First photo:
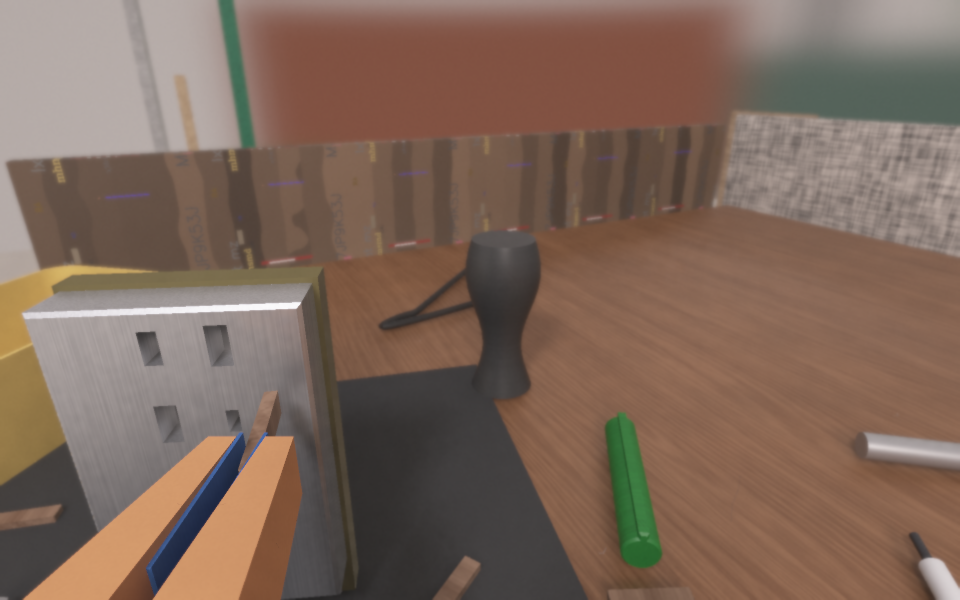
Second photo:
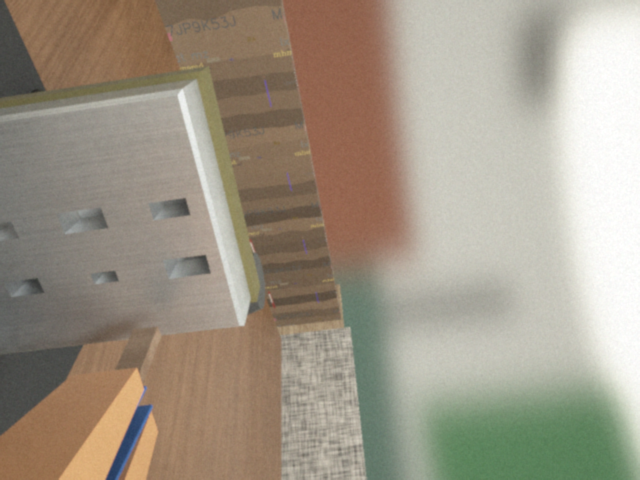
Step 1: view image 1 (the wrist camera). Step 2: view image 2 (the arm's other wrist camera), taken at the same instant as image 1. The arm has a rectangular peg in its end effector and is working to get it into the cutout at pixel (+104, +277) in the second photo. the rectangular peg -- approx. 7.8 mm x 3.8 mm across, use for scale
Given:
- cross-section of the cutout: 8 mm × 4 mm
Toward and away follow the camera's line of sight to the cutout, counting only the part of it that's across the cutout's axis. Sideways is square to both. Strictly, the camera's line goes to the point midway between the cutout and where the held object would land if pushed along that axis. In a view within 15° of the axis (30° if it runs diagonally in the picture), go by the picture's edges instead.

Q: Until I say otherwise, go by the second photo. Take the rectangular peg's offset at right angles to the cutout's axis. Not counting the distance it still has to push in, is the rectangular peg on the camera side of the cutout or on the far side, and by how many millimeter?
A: On the far side, 3.6 mm.

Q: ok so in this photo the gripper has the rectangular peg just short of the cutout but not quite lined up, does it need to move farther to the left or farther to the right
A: farther to the left

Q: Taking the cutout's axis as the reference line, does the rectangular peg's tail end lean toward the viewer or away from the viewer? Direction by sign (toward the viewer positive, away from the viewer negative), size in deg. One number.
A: -4

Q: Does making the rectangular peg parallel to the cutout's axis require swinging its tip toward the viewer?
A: No
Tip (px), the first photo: [273, 401]
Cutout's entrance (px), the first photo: [233, 420]
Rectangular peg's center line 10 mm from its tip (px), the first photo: [267, 422]
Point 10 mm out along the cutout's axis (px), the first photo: [222, 440]
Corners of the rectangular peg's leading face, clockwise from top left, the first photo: [264, 391], [277, 389], [281, 412], [268, 413]
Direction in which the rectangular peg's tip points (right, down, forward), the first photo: [-0.18, -0.36, 0.91]
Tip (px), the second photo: [147, 331]
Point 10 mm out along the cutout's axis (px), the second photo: [91, 294]
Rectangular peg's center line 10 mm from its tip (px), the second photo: [137, 355]
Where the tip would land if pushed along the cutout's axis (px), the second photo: [156, 314]
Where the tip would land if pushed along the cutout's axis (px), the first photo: [280, 385]
